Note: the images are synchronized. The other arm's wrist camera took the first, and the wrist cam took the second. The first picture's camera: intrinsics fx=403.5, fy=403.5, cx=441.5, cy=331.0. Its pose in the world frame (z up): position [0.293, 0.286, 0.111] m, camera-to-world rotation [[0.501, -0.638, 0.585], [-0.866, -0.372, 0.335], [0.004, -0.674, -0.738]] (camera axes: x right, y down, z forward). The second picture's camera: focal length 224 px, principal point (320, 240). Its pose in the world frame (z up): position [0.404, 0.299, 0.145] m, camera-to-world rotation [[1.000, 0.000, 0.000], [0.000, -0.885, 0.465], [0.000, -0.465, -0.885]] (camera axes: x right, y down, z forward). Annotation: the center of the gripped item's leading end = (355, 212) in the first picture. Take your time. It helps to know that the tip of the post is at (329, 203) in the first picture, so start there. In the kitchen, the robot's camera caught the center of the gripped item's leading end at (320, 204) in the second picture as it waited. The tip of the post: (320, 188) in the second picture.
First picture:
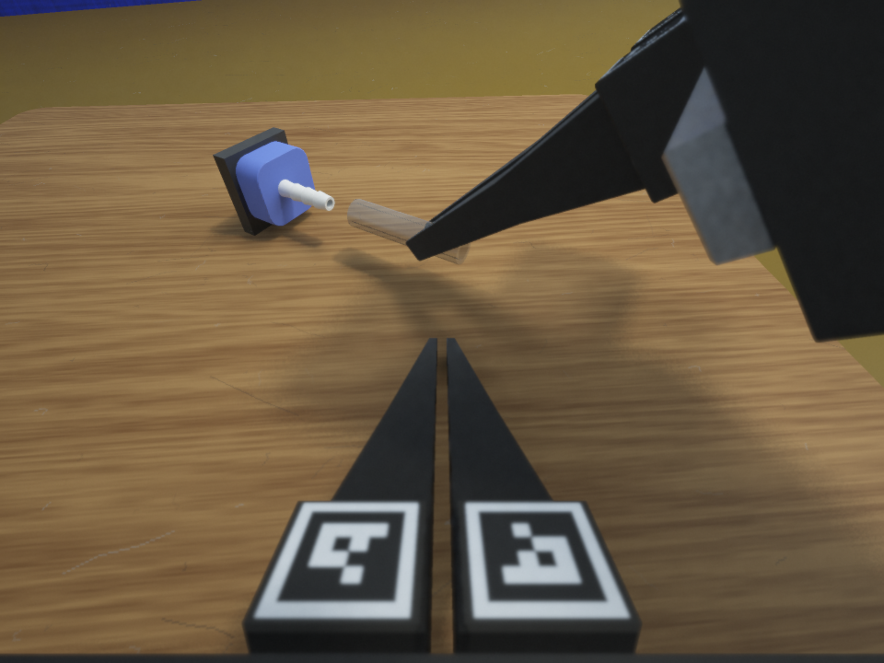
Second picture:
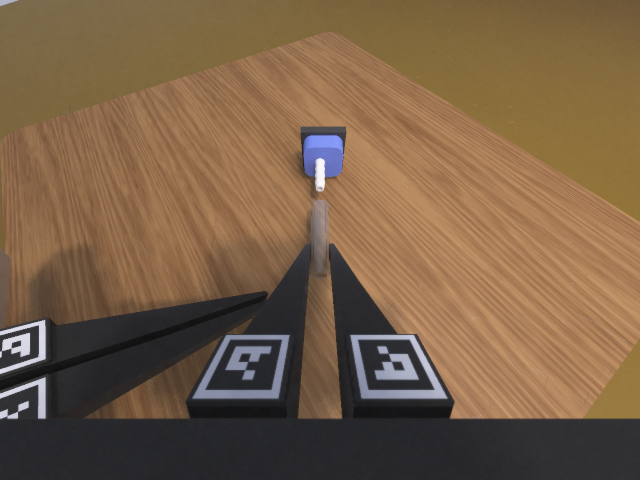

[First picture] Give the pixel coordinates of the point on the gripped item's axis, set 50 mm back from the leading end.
(462, 249)
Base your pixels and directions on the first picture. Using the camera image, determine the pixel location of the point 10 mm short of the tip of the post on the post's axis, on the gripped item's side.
(348, 210)
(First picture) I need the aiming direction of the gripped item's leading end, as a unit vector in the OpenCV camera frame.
[-0.87, -0.37, 0.34]
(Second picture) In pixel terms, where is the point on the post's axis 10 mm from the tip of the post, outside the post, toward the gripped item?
(320, 200)
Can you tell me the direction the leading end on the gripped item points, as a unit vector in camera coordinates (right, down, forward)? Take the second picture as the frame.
[0.00, -0.89, 0.46]
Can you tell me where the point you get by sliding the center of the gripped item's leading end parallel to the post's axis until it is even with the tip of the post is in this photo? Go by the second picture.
(320, 188)
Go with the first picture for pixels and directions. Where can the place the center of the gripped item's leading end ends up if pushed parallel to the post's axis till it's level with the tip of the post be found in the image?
(329, 203)
